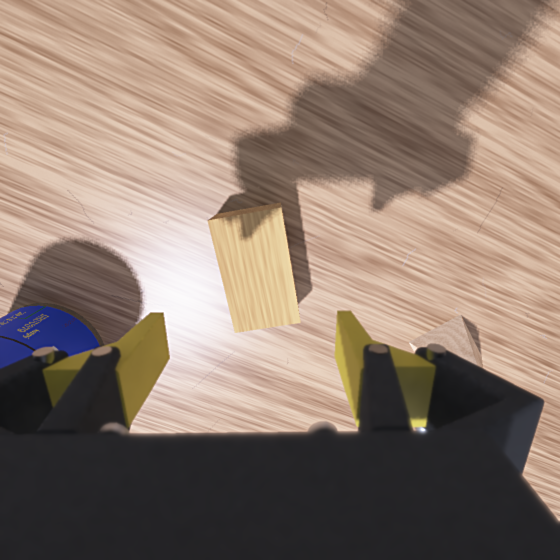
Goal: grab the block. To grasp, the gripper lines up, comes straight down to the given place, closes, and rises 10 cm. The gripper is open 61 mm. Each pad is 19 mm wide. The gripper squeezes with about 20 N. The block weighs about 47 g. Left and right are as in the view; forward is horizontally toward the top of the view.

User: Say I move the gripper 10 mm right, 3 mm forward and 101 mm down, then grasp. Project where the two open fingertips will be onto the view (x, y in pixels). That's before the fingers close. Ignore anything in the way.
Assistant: (231, 256) and (325, 255)

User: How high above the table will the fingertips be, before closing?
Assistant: 0 mm

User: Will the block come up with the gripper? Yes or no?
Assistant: No

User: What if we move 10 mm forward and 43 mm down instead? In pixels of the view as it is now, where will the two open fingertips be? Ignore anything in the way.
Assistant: (193, 272) and (320, 271)

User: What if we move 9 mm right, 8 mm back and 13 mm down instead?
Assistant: (201, 336) and (350, 335)

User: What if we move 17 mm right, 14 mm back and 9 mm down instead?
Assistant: (219, 357) and (371, 356)

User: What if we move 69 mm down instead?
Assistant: (206, 276) and (314, 275)

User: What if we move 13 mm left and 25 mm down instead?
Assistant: (156, 308) and (297, 306)

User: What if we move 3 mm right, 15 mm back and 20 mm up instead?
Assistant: (162, 407) and (353, 405)
